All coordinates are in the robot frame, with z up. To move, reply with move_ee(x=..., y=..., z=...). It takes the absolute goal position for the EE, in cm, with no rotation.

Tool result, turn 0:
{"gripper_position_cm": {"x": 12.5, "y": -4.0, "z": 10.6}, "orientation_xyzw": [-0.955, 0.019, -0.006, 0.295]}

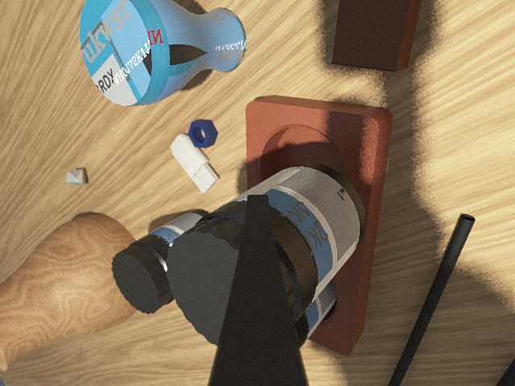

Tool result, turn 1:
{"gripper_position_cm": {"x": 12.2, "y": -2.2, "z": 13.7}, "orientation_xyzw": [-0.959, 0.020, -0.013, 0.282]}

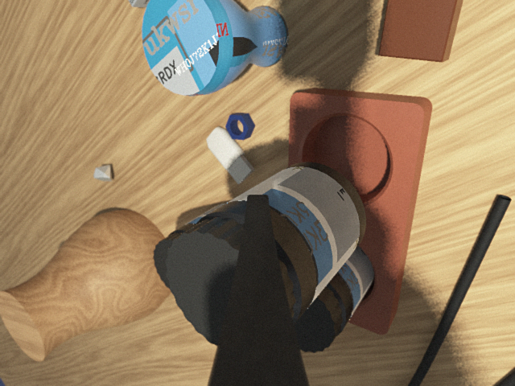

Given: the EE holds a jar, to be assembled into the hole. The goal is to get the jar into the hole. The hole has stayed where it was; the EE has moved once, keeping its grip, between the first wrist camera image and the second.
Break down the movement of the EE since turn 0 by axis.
{"x": -0.3, "y": 1.8, "z": 3.1}

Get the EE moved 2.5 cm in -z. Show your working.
Now at {"x": 12.2, "y": -2.2, "z": 13.7}
Move by {"x": 0.0, "y": 0.0, "z": -2.5}
x: 12.2 + 0.0 = 12.2
y: -2.2 + 0.0 = -2.2
z: 13.7 - 2.5 = 11.2
Answer: move_ee(x=12.2, y=-2.2, z=11.2)
